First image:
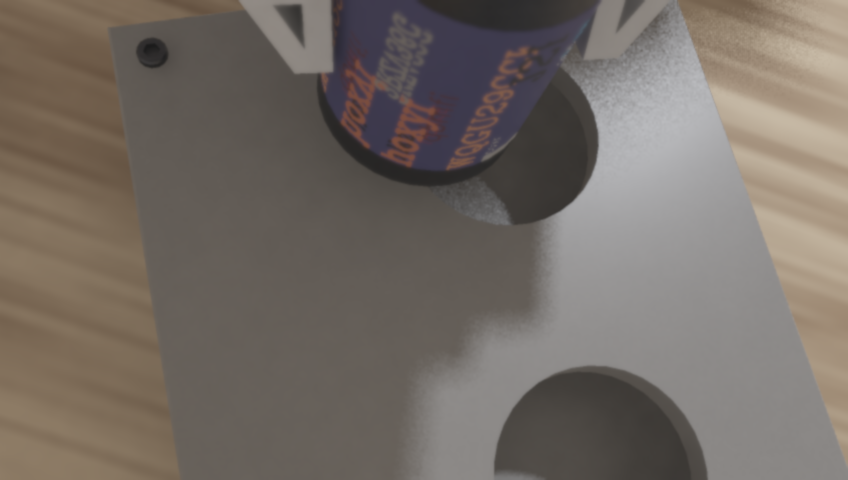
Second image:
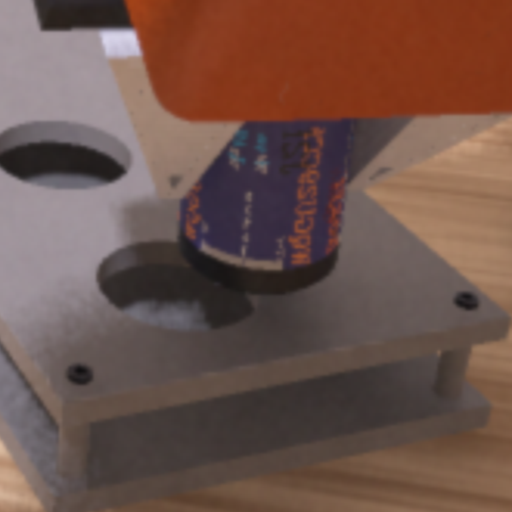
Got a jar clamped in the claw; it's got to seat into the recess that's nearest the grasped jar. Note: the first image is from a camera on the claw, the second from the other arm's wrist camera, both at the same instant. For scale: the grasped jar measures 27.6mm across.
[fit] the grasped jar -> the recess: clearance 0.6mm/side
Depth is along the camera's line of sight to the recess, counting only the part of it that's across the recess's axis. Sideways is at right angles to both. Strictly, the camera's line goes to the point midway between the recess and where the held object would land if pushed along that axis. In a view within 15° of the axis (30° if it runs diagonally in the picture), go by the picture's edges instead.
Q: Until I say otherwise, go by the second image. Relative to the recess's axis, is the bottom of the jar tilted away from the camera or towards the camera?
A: Away
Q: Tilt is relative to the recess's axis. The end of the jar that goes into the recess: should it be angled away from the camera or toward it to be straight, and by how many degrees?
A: Toward the camera, 4°
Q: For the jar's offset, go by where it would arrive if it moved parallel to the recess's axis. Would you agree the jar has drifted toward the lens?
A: No
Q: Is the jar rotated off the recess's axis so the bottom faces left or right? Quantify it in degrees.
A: 2° right
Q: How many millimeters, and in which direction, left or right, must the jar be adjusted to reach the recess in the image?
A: 12.8 mm, left
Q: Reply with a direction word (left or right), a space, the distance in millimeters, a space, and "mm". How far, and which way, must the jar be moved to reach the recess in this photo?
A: left 12.8 mm
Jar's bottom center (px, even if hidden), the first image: (417, 99)
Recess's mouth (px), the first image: (502, 130)
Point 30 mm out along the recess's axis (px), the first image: (563, 18)
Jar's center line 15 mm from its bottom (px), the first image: (441, 37)
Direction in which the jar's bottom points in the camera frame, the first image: [-0.20, 0.35, 0.91]
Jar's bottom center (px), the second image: (256, 254)
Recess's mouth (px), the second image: (177, 283)
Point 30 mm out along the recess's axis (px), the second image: (195, 135)
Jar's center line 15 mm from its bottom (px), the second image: (263, 183)
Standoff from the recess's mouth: 6.3 mm
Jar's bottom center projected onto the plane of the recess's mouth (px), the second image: (251, 284)
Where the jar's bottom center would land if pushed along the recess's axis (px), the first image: (411, 119)
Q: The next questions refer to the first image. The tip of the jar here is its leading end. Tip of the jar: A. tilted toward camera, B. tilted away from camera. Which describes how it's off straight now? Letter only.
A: A
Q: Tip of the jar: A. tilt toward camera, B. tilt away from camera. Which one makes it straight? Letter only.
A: B
